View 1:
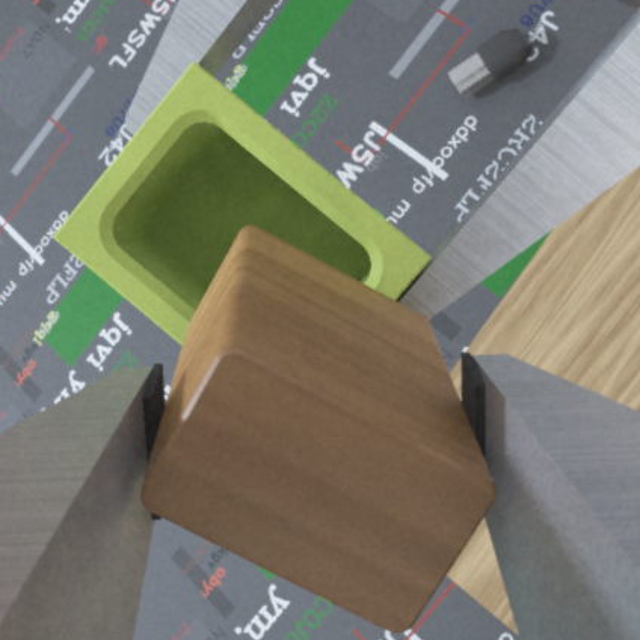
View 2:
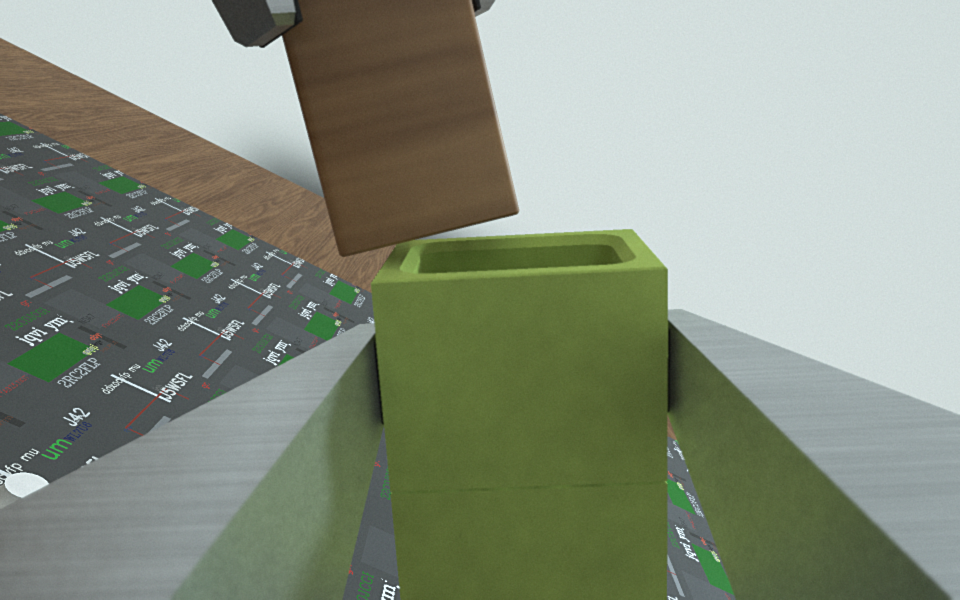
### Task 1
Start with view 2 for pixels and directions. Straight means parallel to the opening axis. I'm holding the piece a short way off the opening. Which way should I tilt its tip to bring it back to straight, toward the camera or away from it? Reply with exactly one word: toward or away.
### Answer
away

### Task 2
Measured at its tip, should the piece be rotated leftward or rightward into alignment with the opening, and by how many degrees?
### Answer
Leftward, 10°

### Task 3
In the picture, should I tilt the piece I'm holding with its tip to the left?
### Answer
Yes

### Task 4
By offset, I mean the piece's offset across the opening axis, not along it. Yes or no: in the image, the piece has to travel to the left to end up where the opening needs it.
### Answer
No

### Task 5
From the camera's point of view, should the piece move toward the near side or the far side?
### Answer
Toward the near side.
